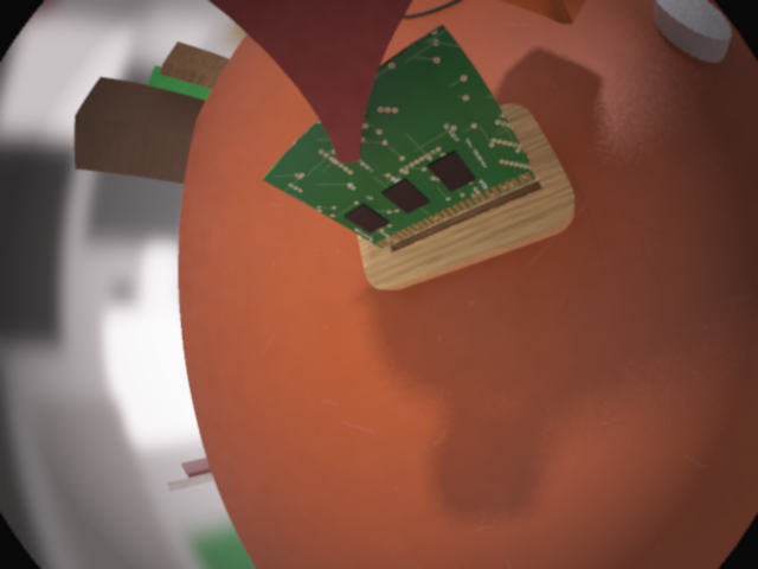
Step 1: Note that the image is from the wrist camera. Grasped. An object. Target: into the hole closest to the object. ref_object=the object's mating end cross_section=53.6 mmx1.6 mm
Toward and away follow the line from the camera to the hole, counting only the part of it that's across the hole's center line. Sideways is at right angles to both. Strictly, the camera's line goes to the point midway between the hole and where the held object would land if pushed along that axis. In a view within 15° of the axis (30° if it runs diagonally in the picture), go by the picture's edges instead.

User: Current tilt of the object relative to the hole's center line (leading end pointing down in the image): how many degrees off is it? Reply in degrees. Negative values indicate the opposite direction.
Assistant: 10.6
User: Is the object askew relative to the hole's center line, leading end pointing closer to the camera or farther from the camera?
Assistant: Closer
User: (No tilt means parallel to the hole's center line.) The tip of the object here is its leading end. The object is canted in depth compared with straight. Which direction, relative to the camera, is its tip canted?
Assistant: Toward the camera
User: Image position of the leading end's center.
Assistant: (450, 214)
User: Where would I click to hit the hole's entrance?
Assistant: (458, 218)
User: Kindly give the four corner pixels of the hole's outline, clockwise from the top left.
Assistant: (389, 245), (538, 179), (542, 187), (390, 252)
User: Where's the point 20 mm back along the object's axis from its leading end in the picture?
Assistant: (409, 174)
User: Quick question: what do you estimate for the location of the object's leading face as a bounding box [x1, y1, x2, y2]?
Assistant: [383, 176, 533, 248]
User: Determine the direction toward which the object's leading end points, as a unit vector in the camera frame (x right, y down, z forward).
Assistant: [0.67, 0.31, 0.68]
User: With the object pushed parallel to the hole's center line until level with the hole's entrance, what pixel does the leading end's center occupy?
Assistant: (457, 218)
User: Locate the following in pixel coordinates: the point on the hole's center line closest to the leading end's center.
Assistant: (451, 214)
